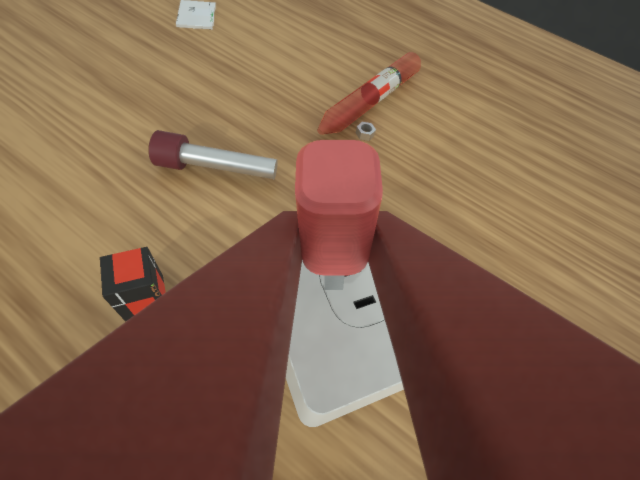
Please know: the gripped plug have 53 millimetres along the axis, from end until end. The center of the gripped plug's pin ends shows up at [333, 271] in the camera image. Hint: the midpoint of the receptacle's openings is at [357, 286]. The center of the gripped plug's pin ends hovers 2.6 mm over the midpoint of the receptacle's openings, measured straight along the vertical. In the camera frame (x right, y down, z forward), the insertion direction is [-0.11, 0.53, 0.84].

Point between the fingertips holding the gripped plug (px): [334, 233]
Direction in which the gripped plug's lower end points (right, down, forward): [0.00, 0.50, 0.86]
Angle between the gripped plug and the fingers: 50°
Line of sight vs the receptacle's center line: 28°
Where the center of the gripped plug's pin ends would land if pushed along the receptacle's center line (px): [332, 275]
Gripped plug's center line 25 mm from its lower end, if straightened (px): [344, 232]
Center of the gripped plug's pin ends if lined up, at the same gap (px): [358, 283]
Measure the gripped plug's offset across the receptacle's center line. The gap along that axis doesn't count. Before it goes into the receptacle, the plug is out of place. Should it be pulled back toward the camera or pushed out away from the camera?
Pulled back
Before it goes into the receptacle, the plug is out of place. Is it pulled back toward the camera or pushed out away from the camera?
Pushed out
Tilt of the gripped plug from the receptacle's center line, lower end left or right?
Right
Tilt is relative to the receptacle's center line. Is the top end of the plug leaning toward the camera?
Yes
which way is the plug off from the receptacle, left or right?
left
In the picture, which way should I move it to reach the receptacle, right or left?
right
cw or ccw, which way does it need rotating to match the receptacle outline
ccw
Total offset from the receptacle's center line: 0.0096 m
